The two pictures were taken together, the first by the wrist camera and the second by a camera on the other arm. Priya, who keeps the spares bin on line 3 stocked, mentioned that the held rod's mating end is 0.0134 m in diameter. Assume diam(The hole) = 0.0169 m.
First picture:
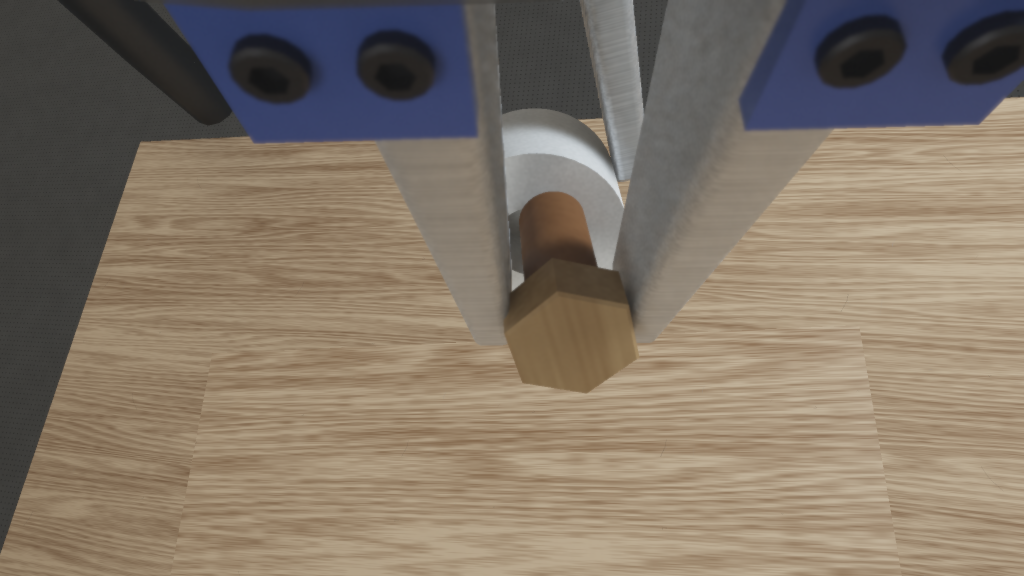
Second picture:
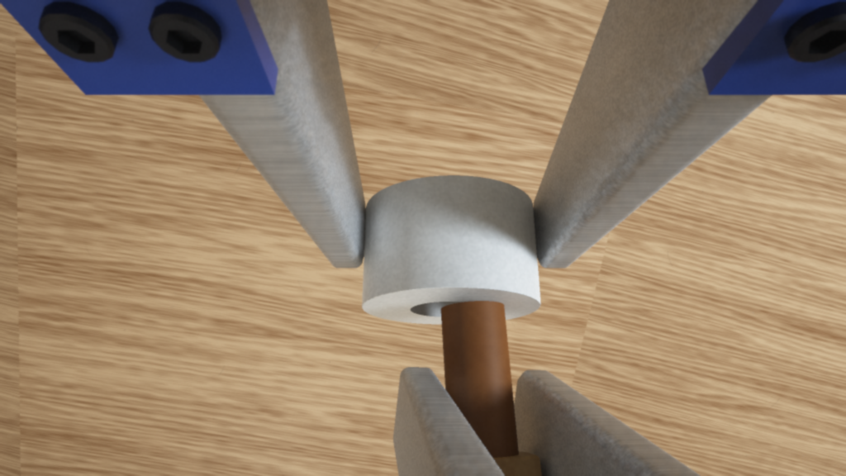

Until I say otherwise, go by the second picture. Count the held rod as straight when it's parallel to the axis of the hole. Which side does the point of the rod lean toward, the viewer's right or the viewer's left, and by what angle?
The viewer's left, 3°

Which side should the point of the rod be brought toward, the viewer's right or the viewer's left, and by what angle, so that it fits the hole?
The viewer's right, 3°

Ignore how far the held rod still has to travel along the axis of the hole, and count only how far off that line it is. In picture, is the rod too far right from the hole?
Yes

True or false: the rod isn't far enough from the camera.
True

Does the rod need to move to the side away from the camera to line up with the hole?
Yes

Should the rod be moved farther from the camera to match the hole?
Yes
